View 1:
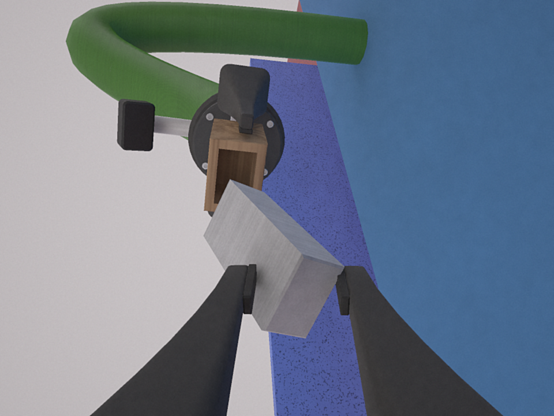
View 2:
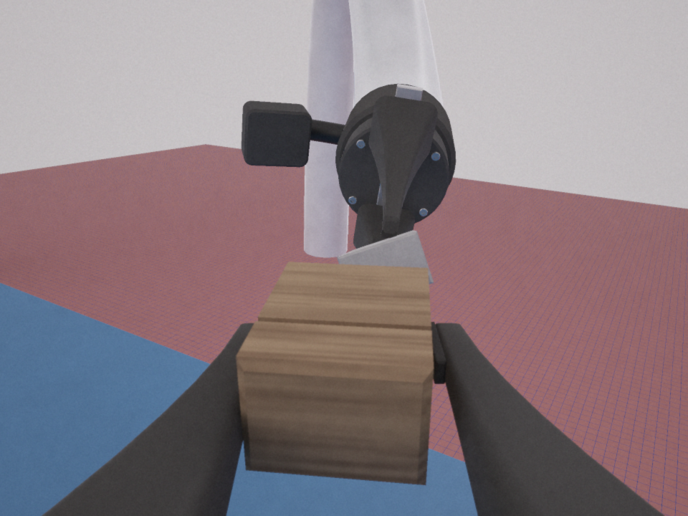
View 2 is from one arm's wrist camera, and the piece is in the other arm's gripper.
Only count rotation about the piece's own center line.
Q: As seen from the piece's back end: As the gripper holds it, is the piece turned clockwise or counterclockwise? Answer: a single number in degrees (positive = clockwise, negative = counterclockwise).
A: +30

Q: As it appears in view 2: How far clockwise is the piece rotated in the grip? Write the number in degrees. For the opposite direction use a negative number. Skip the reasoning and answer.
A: -30

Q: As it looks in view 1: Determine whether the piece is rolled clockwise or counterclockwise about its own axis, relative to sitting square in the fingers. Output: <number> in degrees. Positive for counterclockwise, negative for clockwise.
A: -30
